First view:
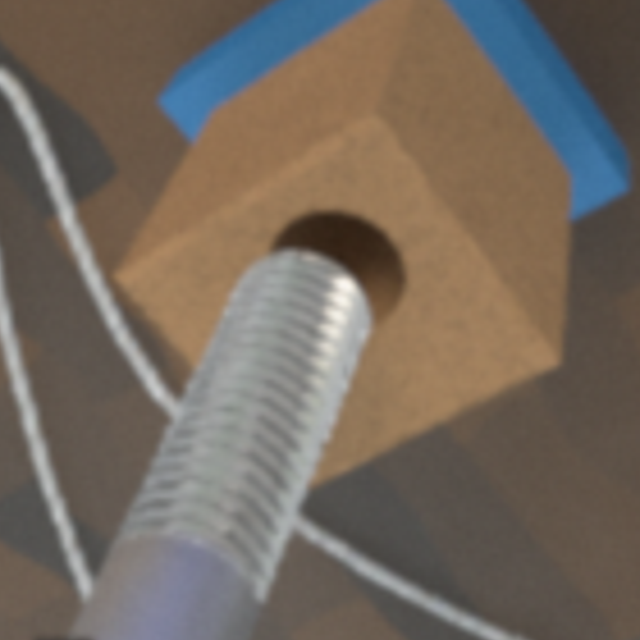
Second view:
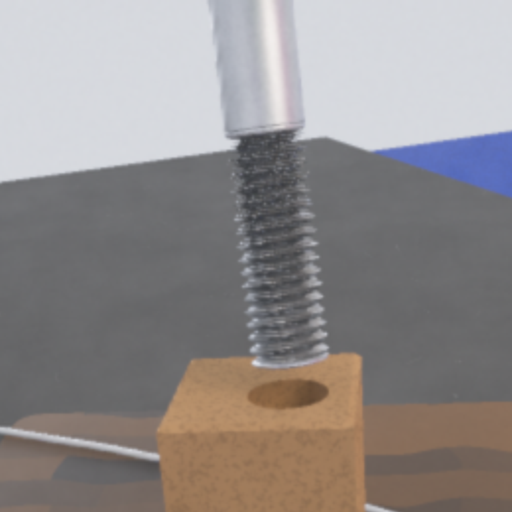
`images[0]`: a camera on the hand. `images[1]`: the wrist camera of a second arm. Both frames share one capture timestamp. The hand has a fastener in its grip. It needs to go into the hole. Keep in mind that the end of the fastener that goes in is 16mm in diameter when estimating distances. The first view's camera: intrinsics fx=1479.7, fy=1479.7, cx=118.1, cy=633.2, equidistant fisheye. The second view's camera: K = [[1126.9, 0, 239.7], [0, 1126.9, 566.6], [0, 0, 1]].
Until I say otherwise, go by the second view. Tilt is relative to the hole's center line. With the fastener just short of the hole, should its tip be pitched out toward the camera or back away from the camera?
Back away from the camera

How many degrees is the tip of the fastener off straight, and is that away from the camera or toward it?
9.9°, toward the camera
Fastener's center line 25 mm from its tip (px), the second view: (276, 234)
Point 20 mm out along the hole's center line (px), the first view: (306, 360)
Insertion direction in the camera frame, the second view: [0.08, 0.87, 0.49]
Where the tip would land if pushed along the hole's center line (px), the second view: (292, 388)

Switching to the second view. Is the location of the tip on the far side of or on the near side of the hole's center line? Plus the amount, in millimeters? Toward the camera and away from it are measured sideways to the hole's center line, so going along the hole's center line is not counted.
2.9 mm to the far side

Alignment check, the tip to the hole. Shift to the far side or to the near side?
Near side
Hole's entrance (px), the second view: (288, 393)
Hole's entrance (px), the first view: (335, 272)
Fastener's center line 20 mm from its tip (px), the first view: (255, 417)
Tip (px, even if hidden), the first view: (304, 303)
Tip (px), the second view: (290, 362)
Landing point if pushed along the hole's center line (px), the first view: (313, 280)
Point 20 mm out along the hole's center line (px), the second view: (282, 296)
